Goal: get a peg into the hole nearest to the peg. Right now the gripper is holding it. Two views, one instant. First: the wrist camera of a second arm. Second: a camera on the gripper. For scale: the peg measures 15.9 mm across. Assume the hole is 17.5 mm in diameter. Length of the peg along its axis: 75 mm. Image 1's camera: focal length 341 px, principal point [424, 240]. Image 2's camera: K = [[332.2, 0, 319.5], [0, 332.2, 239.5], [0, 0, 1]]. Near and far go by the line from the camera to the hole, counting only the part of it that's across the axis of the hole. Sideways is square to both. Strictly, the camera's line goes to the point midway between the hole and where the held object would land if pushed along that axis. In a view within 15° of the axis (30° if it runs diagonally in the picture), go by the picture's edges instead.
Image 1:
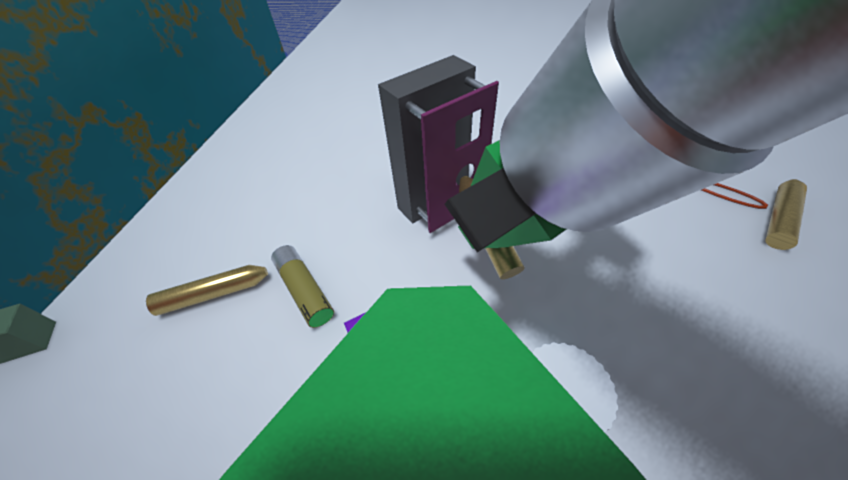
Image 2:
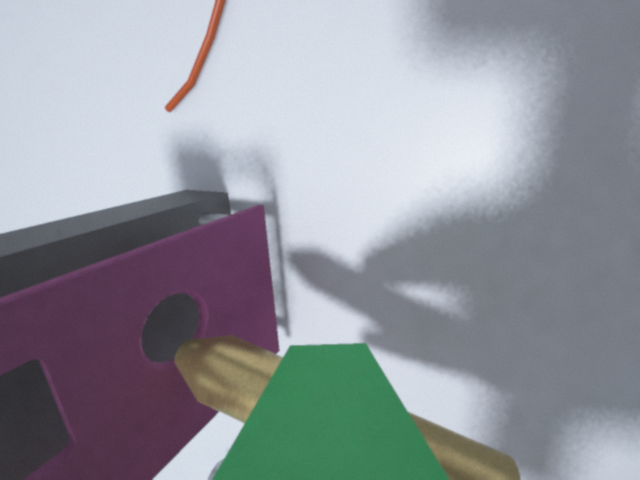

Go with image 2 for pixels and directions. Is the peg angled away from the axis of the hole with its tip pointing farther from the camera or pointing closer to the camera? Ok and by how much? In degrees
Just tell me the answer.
closer, 20°
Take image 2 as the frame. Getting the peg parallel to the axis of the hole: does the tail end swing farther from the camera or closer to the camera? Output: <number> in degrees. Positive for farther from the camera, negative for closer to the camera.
-20
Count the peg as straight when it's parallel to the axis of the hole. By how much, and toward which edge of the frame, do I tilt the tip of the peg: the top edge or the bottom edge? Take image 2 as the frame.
3° toward the bottom edge
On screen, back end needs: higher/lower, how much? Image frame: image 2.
Higher, 3°
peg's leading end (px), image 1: [464, 178]
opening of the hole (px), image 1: [466, 175]
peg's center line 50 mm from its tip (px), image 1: [494, 238]
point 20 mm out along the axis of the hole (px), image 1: [485, 190]
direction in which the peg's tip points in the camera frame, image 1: [-0.33, -0.83, 0.45]
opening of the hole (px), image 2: [177, 329]
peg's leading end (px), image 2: [183, 351]
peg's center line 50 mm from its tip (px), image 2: [380, 442]
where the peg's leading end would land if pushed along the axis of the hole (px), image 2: [175, 348]
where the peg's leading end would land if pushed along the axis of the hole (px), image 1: [461, 176]
